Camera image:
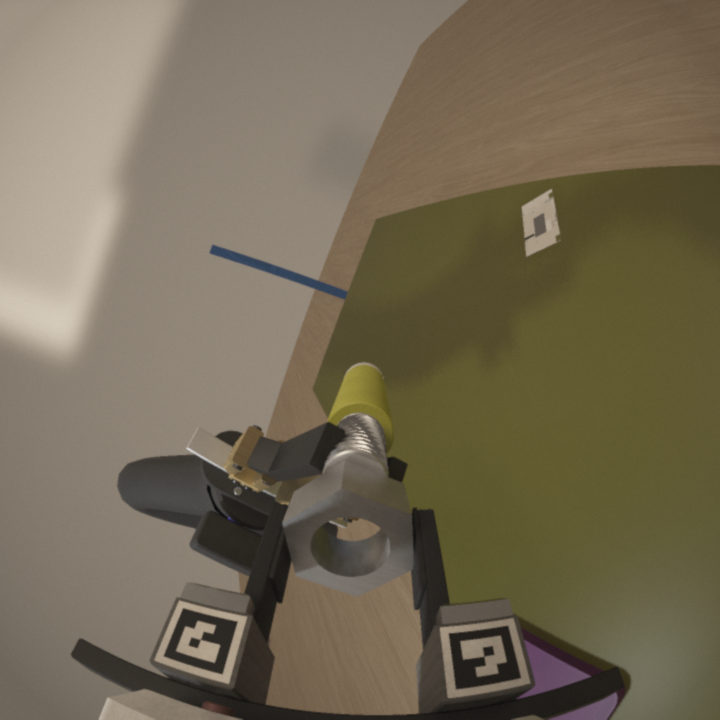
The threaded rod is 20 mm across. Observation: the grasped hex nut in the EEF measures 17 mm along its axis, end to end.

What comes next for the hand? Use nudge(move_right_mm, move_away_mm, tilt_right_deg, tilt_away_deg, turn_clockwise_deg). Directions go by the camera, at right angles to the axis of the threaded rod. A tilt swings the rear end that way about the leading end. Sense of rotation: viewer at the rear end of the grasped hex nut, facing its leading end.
nudge(0.0, -11.5, -1, 1, 0)

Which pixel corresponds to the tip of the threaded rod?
(355, 480)

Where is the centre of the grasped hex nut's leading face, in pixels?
(351, 514)

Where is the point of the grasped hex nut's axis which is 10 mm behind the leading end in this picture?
(350, 533)

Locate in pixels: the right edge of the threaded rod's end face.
(386, 483)

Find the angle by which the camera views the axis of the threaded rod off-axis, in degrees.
28.3

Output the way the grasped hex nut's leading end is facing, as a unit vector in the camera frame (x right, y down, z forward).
[0.01, -0.12, 0.99]

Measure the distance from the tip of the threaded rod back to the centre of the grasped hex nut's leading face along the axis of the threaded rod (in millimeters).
1

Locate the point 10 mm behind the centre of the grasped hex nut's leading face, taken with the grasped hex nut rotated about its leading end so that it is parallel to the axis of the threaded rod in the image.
(350, 534)

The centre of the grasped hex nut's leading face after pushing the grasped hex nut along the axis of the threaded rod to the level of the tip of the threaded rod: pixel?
(352, 513)
